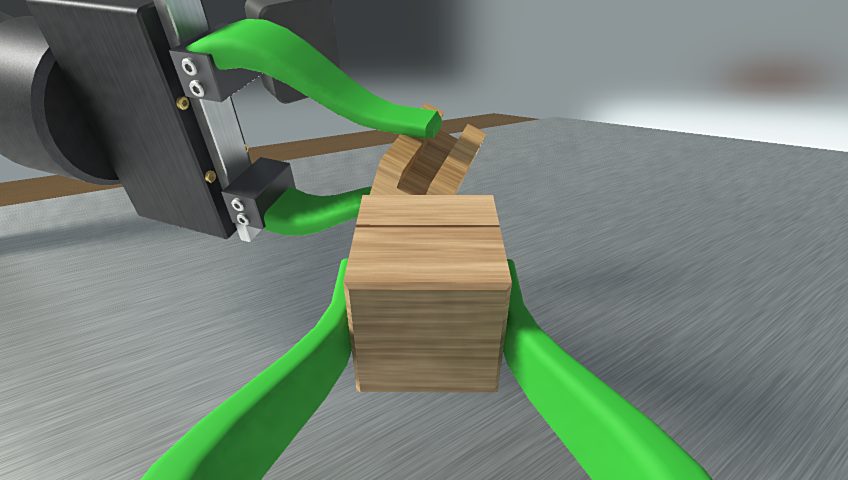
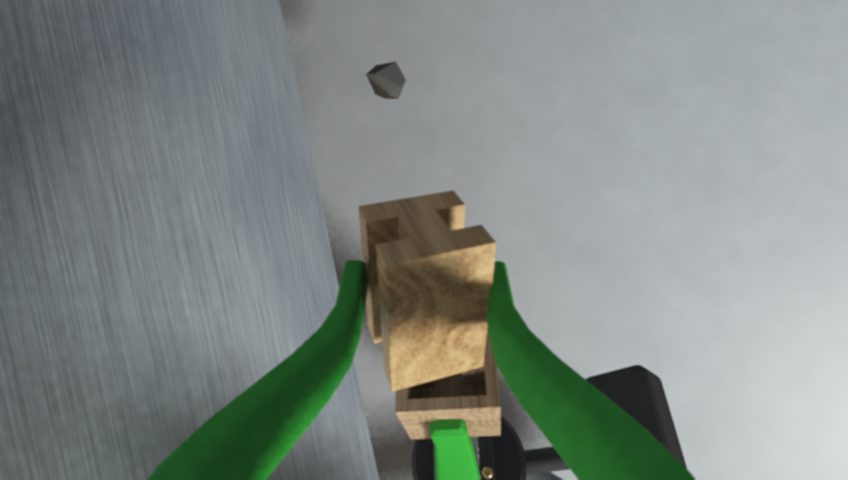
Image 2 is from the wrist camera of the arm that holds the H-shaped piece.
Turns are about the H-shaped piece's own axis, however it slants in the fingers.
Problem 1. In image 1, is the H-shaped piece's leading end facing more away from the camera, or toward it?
Toward
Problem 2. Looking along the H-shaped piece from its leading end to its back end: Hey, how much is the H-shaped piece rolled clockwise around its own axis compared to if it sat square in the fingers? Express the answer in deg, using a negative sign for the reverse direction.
20
